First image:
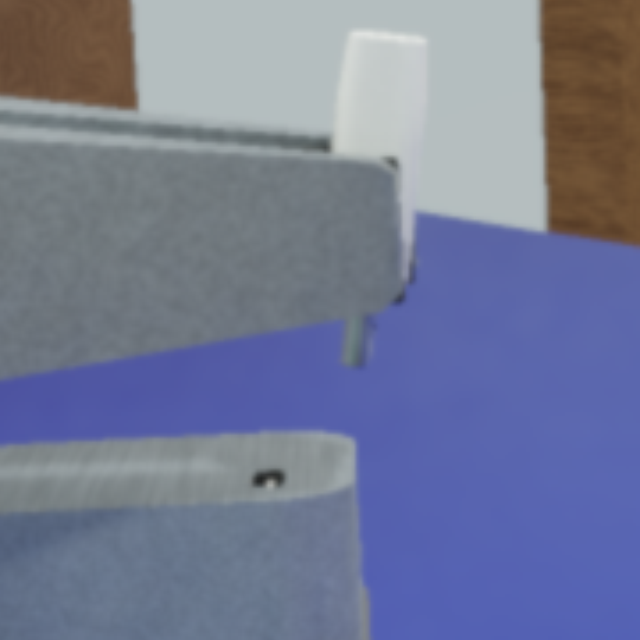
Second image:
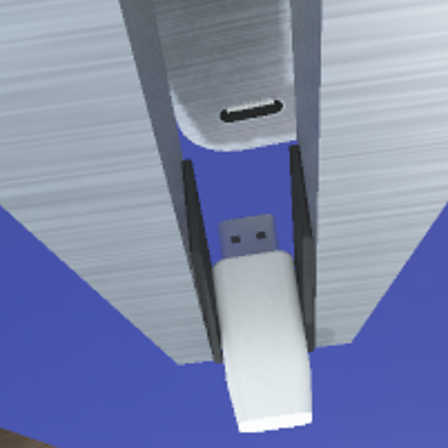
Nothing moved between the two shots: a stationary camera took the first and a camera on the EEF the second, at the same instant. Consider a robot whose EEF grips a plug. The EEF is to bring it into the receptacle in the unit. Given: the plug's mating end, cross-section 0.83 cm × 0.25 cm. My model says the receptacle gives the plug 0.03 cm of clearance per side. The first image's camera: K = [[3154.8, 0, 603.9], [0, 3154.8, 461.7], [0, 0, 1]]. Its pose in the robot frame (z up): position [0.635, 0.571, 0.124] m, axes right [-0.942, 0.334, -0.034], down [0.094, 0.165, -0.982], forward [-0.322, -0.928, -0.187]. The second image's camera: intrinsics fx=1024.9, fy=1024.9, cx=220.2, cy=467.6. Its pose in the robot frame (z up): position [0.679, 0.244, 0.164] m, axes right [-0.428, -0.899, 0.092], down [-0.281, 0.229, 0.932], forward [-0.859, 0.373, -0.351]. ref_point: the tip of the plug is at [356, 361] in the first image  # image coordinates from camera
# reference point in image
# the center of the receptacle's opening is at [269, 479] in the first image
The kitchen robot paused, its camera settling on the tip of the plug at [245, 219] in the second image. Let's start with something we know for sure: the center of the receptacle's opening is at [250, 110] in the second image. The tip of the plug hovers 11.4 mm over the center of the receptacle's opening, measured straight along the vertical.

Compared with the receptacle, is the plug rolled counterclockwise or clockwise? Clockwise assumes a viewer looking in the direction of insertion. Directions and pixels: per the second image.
Clockwise

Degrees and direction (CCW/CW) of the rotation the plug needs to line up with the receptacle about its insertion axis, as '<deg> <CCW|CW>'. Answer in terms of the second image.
5 CCW

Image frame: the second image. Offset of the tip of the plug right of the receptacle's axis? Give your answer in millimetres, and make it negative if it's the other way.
-3

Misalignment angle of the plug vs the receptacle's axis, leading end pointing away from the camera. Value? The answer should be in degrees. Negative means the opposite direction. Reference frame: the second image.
-8

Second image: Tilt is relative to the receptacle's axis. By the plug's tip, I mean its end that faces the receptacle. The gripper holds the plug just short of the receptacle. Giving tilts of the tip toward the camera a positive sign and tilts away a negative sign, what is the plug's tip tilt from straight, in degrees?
+8°

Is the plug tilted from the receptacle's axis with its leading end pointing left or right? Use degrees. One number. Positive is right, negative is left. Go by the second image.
-1

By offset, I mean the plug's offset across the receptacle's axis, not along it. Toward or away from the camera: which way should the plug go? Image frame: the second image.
Toward the camera
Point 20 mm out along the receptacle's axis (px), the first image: [257, 270]
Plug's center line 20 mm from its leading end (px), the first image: [377, 148]
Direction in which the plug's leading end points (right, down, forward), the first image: [-0.11, 0.98, 0.16]
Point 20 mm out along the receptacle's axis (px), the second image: [266, 233]
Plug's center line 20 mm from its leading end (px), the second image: [264, 351]
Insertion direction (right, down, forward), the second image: [-0.09, -0.93, 0.35]
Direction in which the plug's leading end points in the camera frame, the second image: [-0.13, -0.97, 0.21]
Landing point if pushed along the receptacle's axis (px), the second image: [237, 154]
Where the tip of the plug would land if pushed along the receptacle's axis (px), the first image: [361, 481]
